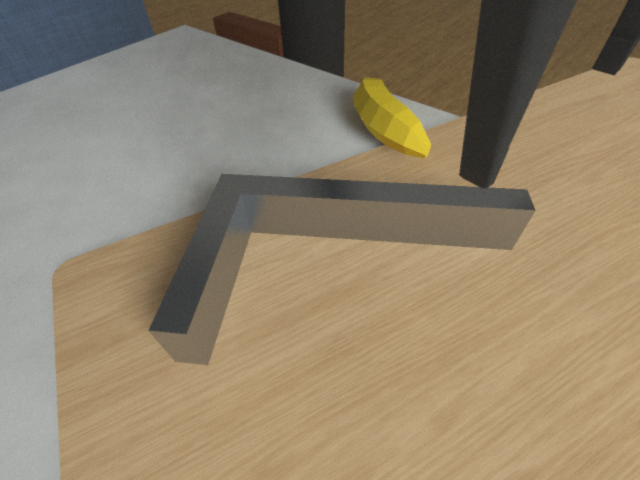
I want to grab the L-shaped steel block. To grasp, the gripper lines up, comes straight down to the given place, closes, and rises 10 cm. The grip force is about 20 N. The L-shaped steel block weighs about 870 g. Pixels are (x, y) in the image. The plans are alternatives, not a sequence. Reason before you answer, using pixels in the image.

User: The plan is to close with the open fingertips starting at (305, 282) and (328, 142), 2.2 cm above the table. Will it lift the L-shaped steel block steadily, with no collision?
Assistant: Way in: clear.
The fingers overlap it by 0.8 cm from their tips.
Width at the pads: 1.4 cm
Once gripped, the pads press on it head-on.
Weight: about 870 g
Center of mass: (318, 229), 1.5 cm horizontally from the middle of where it's gripped
The pads can hold that.
Answer: Yes.

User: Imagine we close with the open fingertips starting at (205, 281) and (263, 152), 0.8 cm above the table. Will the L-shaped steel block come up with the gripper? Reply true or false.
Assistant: Way in: a finger hits the L-shaped steel block at (184, 254).
Answer: false

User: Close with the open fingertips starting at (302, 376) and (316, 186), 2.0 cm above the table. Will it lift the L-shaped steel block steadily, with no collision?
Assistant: Way in: clear.
The fingers overlap it by 1.0 cm from their tips.
Width at the pads: 1.5 cm
Once gripped, the pads press on it head-on.
Weight: about 870 g
Center of mass: (318, 229), 1.6 cm horizontally from the middle of where it's gripped
The pads can hold that.
Answer: Yes

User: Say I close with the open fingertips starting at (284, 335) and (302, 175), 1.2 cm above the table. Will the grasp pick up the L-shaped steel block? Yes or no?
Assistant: Way in: clear.
The fingers overlap it by 1.9 cm from their tips.
Width at the pads: 1.5 cm
Once gripped, the pads press on it head-on.
Weight: about 870 g
Center of mass: (318, 229), 2.1 cm horizontally from the middle of where it's gripped
The pads can hold that.
Answer: Yes

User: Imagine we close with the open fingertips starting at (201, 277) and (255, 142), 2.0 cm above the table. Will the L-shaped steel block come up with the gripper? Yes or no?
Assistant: Way in: a finger hits the L-shaped steel block at (204, 267).
Answer: No
